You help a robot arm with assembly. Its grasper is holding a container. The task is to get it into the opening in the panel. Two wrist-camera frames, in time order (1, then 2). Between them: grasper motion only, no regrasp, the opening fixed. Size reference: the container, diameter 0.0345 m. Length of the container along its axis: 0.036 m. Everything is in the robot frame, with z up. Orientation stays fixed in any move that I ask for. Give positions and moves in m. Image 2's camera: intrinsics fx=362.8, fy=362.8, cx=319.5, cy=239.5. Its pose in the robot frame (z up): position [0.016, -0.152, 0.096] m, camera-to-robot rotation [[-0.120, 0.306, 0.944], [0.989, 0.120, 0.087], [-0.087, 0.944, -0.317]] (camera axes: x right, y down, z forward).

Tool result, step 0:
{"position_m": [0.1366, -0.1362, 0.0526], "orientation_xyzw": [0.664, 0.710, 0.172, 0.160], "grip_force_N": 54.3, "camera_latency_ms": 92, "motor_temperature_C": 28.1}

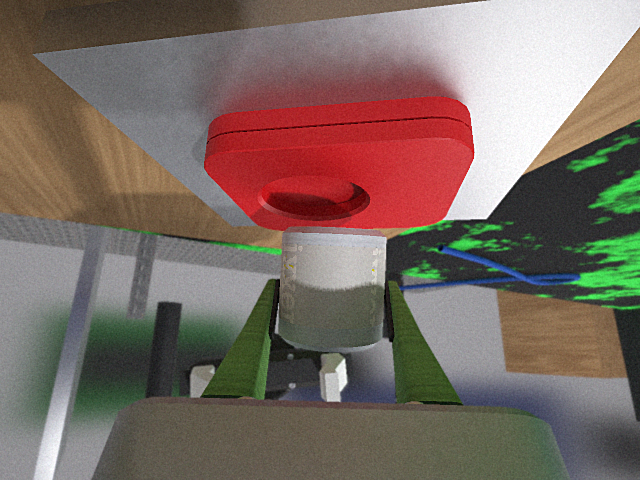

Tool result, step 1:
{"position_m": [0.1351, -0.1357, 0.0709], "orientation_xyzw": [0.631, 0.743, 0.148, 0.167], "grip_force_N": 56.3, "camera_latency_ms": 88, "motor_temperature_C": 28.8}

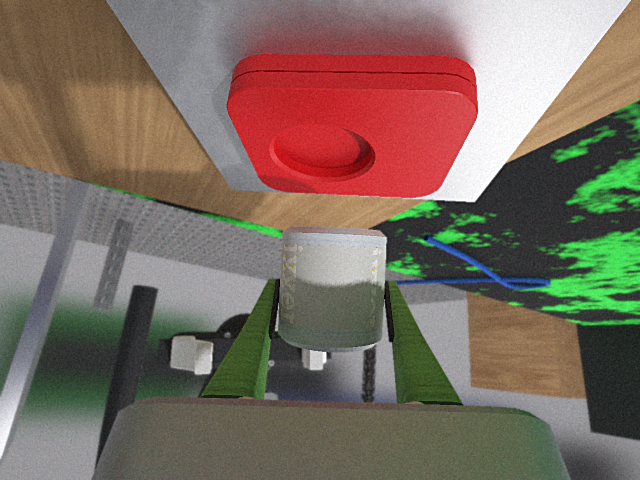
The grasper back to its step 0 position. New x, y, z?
[0.1366, -0.1362, 0.0526]
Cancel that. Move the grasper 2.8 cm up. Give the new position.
[0.1351, -0.1357, 0.0989]
